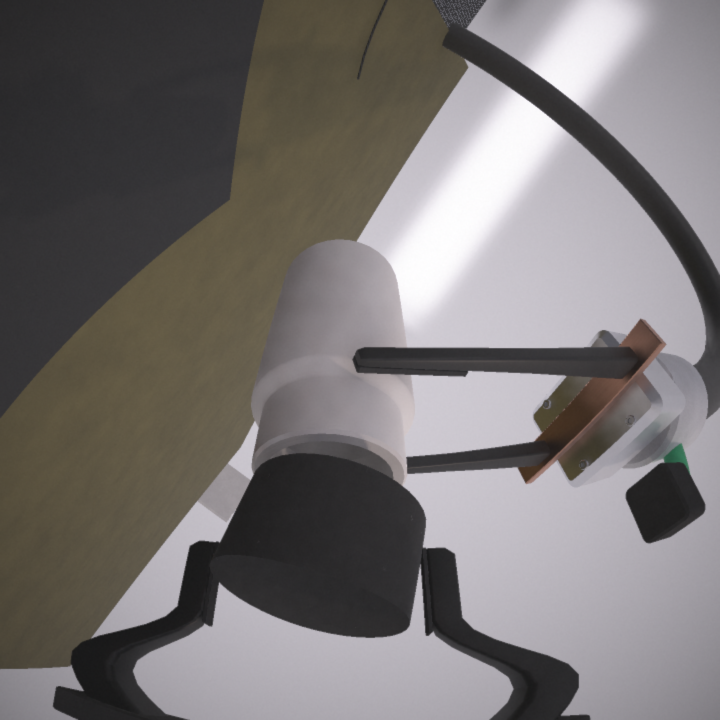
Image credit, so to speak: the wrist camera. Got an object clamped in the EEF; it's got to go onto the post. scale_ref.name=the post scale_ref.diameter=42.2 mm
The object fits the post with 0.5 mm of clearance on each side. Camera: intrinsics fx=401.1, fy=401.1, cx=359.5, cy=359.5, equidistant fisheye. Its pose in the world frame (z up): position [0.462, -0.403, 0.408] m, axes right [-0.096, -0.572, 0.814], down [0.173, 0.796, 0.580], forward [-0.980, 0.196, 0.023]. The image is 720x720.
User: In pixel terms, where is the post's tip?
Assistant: [328, 479]

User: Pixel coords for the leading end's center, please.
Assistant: [336, 511]

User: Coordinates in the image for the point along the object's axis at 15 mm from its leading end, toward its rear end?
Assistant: [320, 562]

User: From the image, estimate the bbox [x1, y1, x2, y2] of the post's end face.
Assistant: [254, 433, 404, 512]

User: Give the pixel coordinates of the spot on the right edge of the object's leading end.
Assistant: [424, 530]

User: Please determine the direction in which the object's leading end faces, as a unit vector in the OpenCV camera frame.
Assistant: [0.22, -0.58, 0.78]

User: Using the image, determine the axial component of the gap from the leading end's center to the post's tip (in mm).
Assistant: 9.4

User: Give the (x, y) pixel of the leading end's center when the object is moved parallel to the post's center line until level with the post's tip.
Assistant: [337, 480]

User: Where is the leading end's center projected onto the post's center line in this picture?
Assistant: [327, 509]

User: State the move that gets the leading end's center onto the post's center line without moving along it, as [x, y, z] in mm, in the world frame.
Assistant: [0.7, 0.7, -2.2]

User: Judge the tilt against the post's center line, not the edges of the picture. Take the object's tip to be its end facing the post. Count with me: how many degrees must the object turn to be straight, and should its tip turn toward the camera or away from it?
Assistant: 4 degrees, toward the camera.

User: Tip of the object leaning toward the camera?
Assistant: No

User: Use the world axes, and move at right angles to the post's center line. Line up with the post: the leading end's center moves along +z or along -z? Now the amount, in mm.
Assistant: 2.2 mm -z

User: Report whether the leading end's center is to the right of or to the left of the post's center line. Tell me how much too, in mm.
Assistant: 2.3 mm right

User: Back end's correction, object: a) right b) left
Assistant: a

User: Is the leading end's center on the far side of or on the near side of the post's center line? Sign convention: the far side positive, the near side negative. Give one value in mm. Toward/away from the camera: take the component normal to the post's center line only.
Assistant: 0.7

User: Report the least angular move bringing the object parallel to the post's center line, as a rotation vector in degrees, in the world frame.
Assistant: [6, -12, -1]
